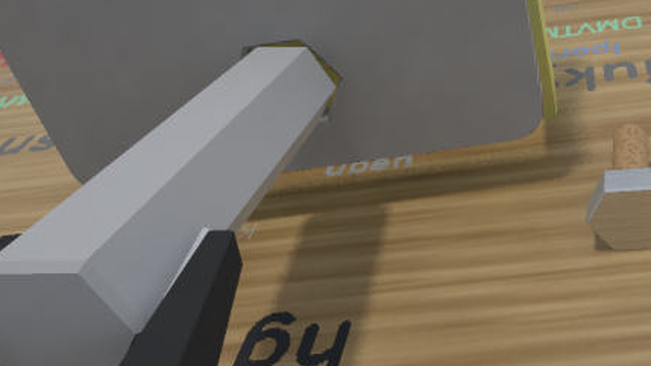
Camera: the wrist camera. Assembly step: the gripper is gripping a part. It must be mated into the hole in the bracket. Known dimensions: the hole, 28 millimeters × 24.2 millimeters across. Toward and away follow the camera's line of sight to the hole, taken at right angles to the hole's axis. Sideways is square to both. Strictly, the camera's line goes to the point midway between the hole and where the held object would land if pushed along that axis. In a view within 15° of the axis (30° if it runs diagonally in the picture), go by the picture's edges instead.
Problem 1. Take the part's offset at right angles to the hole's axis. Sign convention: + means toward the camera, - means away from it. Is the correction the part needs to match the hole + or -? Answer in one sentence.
The correction is -.
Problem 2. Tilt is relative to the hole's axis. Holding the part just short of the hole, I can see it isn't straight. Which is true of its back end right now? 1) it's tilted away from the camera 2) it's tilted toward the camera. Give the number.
2
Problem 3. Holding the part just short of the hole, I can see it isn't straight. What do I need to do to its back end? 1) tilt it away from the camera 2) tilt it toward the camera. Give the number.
1
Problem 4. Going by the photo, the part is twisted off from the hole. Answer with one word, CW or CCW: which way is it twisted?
CW
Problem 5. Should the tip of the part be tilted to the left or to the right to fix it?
The tip should be tilted to the left.
